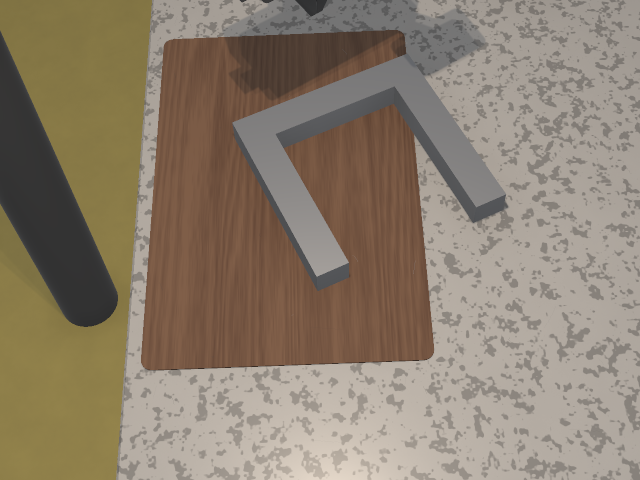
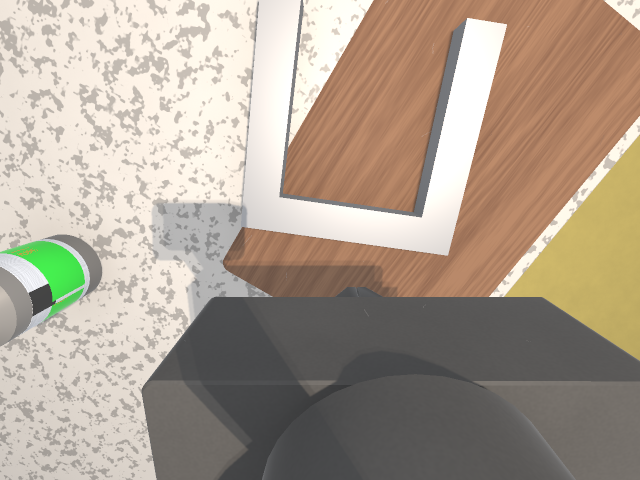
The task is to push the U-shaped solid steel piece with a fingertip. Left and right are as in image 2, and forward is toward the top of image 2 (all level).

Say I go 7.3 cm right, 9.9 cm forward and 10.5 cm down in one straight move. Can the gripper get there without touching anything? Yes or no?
No
